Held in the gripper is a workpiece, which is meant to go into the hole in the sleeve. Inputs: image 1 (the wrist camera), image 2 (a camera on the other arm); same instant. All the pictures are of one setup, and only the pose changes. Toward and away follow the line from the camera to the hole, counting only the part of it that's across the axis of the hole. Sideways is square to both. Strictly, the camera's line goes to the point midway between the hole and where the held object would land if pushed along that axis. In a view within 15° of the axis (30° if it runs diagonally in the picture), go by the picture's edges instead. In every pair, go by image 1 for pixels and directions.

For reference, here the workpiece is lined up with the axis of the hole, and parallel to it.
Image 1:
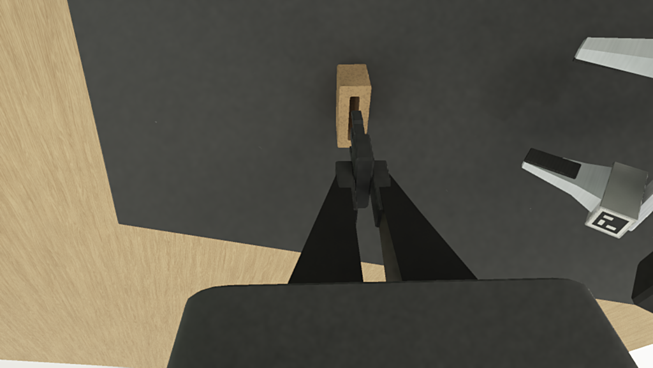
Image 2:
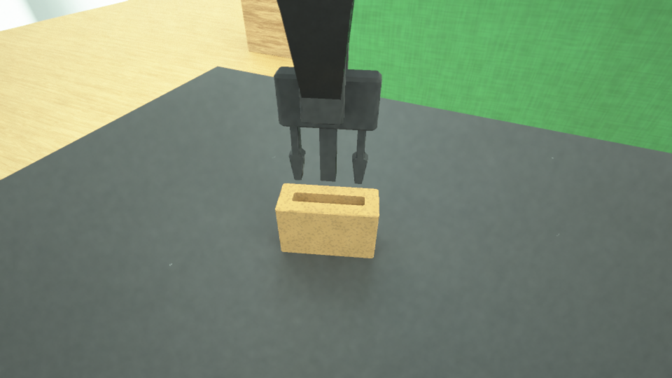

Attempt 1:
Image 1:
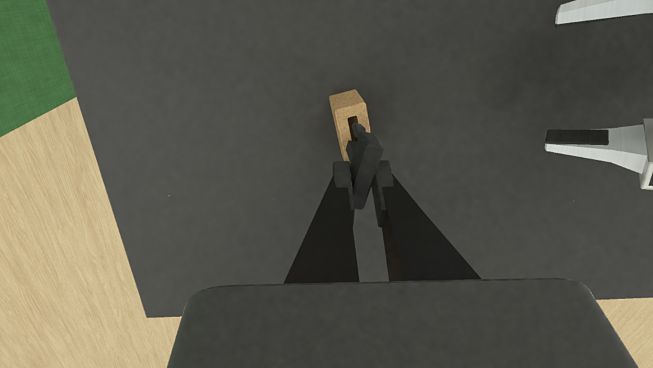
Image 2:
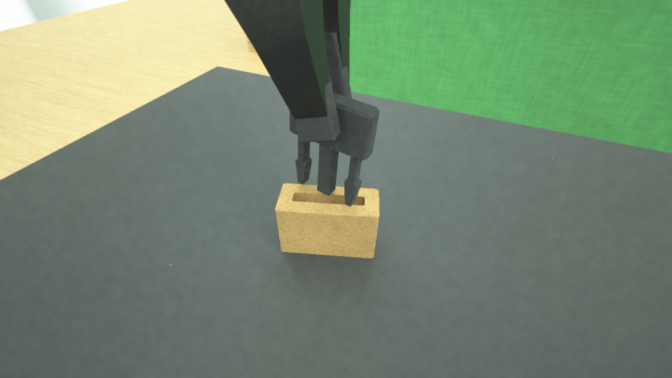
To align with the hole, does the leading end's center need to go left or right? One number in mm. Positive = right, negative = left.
3.9

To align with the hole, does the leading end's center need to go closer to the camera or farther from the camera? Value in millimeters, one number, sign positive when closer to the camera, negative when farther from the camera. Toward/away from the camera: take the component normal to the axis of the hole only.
0.6

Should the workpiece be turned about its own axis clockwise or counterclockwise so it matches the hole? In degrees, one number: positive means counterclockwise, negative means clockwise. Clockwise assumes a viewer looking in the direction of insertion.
27

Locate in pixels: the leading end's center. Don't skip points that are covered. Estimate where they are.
(351, 145)

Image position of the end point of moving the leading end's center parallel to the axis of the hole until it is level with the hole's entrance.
(350, 144)

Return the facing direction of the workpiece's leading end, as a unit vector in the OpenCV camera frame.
[-0.09, -0.48, 0.88]

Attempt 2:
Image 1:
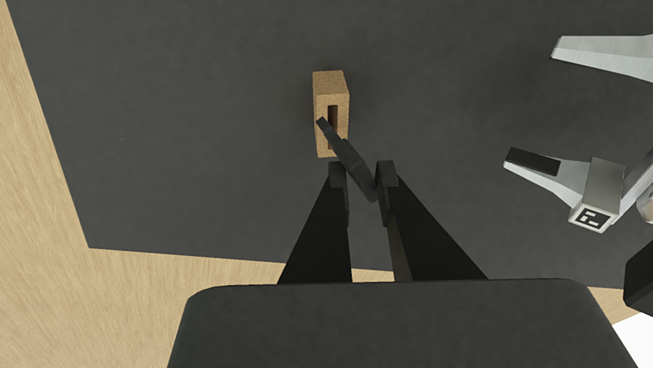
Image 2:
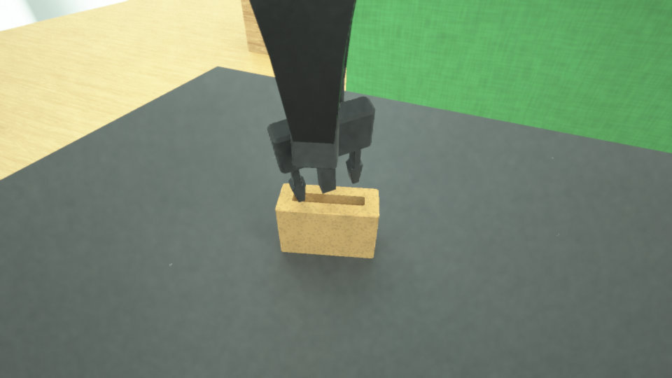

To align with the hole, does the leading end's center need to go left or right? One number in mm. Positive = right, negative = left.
2.4

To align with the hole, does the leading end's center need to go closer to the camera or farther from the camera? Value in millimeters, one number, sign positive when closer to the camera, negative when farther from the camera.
0.4

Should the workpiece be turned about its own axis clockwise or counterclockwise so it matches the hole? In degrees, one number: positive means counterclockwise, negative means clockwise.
-26

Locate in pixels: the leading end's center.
(329, 134)

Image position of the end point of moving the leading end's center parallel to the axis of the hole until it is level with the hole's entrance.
(328, 130)

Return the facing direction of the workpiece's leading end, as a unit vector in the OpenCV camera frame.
[-0.42, -0.65, 0.63]

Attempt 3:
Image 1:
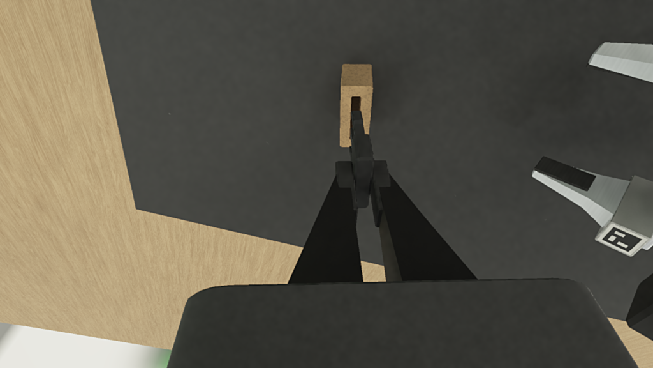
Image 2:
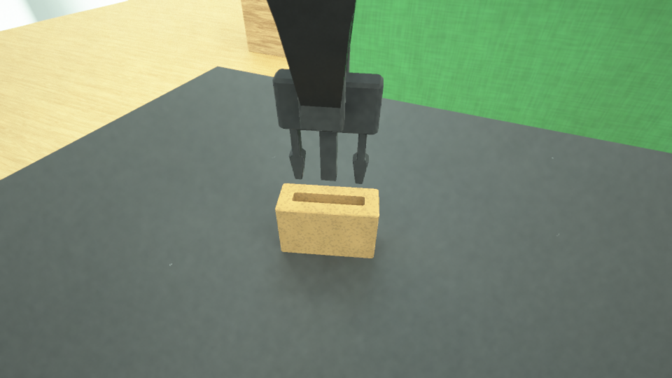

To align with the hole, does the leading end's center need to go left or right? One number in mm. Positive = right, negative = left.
0.0

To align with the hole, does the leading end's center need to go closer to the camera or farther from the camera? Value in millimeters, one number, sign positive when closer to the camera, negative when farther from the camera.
-0.2

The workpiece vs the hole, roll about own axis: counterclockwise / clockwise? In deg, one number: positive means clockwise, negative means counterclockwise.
1

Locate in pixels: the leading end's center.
(354, 131)

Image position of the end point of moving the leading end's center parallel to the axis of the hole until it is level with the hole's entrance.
(355, 119)

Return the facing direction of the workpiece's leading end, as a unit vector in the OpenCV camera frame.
[-0.02, -0.72, 0.70]
